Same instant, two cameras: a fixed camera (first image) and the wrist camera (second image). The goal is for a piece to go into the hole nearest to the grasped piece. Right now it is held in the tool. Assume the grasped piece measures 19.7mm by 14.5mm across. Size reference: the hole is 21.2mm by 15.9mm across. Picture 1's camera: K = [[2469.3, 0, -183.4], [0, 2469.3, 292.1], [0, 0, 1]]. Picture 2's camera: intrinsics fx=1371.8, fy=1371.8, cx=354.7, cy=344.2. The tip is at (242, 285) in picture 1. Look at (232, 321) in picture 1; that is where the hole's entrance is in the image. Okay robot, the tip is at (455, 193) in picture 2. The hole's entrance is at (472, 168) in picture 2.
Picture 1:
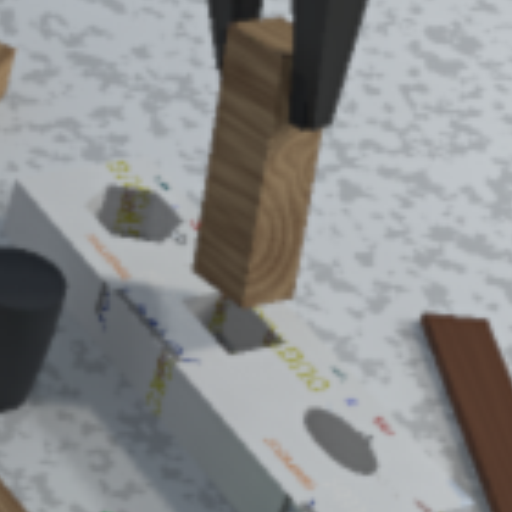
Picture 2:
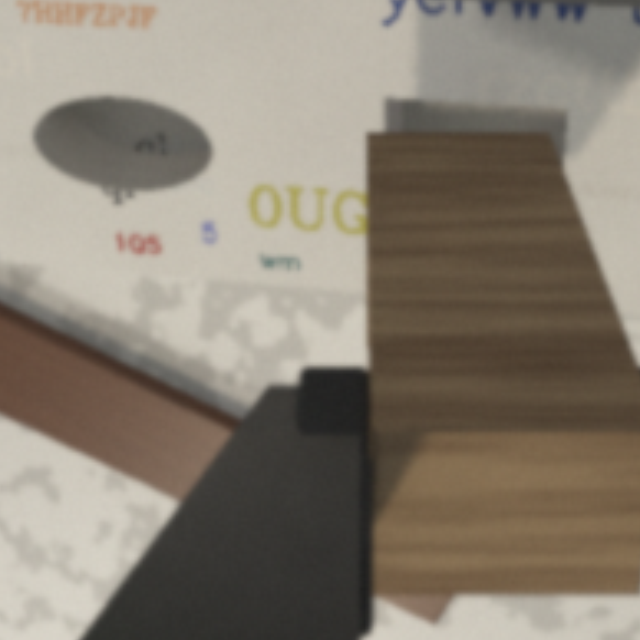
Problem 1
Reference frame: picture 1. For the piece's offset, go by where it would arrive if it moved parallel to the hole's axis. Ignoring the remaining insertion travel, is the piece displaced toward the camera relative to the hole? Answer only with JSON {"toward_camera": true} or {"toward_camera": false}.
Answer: {"toward_camera": true}
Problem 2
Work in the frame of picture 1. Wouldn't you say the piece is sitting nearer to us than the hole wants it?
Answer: Yes
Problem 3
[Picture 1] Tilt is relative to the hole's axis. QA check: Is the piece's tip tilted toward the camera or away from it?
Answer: The tip is tilted 8° toward the camera.
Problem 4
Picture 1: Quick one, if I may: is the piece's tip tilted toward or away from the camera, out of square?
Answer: Toward
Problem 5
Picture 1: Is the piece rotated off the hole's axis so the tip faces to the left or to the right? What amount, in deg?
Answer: right, 8°
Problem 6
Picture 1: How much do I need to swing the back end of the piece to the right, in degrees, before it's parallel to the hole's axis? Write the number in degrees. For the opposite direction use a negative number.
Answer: 8
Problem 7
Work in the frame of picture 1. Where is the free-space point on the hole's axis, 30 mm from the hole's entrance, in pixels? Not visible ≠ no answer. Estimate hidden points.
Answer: (266, 218)
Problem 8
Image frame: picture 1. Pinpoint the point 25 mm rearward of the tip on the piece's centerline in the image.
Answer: (257, 187)
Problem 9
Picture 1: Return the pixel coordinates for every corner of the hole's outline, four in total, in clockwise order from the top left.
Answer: (179, 299), (234, 288), (285, 343), (229, 355)
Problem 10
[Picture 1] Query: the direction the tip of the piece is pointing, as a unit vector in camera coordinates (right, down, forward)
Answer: [-0.06, 0.88, 0.47]
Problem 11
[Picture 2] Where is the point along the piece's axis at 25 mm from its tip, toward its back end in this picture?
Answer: (472, 291)
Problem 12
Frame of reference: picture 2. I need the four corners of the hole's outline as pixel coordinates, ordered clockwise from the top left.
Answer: (384, 97), (568, 108), (558, 237), (383, 224)
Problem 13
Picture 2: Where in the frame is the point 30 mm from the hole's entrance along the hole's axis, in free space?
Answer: (436, 274)
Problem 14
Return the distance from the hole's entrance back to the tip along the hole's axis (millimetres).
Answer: 11 mm
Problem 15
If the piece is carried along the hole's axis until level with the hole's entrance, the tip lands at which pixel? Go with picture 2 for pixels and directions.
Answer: (467, 159)
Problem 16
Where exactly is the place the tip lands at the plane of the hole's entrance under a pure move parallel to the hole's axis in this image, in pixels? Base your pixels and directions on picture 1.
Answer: (229, 323)
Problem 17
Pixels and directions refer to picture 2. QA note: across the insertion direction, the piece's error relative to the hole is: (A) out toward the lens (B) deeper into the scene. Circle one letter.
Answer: A
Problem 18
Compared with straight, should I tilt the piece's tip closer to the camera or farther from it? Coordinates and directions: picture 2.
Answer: Closer to the camera.
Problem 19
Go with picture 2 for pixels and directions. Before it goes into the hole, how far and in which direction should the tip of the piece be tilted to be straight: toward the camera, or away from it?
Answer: 3° toward the camera
